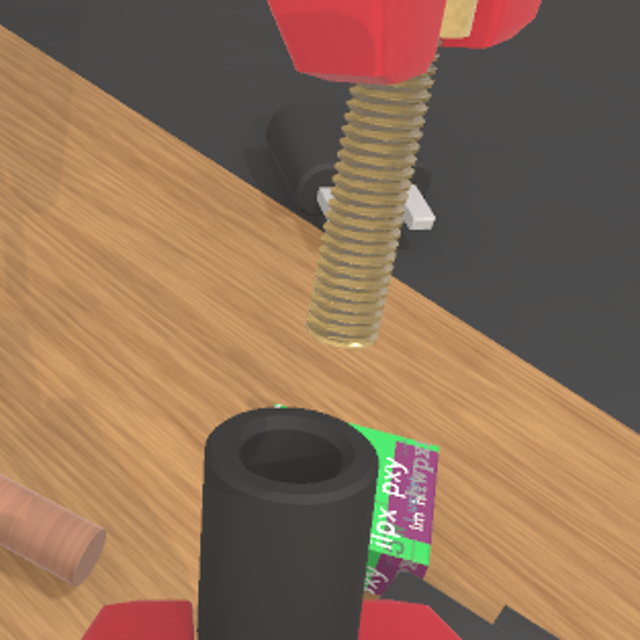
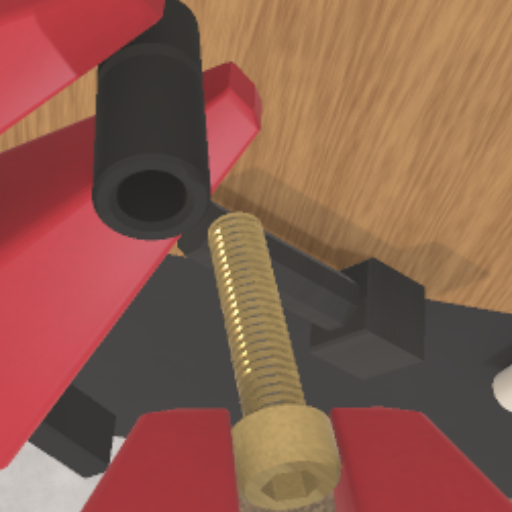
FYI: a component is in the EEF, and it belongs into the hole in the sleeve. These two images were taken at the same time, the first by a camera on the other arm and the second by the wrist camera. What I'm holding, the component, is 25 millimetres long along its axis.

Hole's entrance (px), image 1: (291, 447)
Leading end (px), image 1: (340, 334)
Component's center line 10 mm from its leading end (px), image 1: (369, 190)
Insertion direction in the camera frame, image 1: [-0.01, 0.90, 0.43]
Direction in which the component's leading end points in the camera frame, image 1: [-0.12, 0.92, 0.38]
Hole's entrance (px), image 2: (151, 201)
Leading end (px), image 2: (234, 230)
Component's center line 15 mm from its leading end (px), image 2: (266, 374)
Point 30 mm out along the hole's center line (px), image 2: (156, 494)
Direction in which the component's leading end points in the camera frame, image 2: [-0.09, -0.69, 0.72]
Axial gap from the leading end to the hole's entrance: 4.9 mm
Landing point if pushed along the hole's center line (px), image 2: (230, 191)
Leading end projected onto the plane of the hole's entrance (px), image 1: (334, 398)
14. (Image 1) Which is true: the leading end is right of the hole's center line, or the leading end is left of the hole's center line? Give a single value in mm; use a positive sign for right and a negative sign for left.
2.5
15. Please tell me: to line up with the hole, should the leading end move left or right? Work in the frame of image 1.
Left
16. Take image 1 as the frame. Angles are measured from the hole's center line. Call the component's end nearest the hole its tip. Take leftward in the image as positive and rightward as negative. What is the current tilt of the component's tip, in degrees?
5°
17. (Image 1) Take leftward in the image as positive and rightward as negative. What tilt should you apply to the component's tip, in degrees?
-5°
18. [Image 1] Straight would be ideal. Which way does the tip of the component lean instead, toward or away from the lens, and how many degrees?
Toward the lens, 4°
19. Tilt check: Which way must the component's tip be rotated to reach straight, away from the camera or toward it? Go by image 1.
The tip must be rotated 4° away from the camera.
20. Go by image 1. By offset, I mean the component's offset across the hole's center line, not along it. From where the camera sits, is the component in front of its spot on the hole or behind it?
behind
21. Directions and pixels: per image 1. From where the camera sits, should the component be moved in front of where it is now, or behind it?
in front
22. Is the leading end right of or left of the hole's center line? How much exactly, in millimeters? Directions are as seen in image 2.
Right, 7.2 mm
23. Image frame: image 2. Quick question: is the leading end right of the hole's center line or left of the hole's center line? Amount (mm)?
Right, 7.2 mm
